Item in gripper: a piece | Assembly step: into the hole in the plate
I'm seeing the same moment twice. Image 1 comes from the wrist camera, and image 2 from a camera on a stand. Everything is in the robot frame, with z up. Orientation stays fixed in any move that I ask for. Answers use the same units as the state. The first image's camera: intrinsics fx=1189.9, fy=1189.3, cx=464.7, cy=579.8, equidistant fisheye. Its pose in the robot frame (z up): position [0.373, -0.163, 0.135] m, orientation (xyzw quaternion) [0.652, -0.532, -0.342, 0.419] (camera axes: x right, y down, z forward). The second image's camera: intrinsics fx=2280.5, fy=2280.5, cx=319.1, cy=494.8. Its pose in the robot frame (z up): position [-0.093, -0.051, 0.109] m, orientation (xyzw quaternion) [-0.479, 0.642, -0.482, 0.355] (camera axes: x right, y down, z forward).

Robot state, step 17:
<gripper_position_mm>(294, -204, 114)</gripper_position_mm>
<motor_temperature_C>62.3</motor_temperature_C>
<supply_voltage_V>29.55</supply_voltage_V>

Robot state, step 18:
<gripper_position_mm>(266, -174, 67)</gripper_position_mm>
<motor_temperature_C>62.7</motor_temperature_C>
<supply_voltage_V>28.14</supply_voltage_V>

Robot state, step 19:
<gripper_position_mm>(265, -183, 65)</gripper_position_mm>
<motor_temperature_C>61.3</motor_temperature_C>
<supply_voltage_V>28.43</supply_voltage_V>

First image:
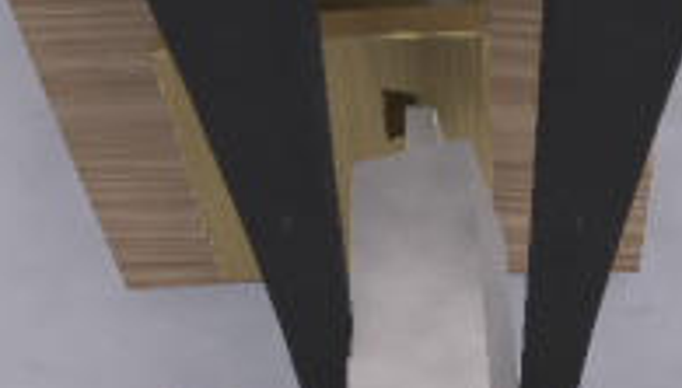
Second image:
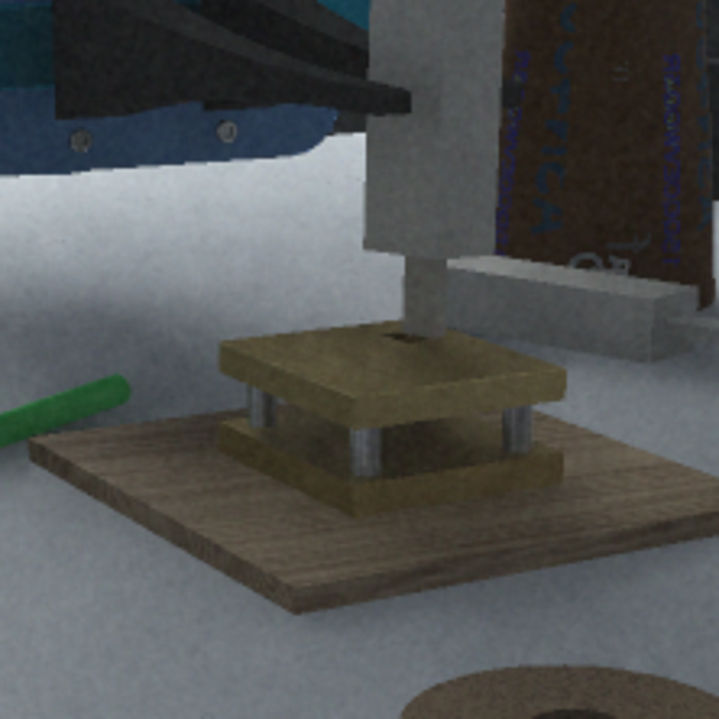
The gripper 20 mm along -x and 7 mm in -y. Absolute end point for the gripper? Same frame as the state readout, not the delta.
(245, -190, 65)
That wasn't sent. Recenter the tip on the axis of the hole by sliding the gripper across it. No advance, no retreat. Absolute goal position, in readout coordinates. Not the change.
(266, -180, 65)
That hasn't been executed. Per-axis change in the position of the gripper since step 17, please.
(-29, 21, -49)
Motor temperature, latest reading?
61.3 C
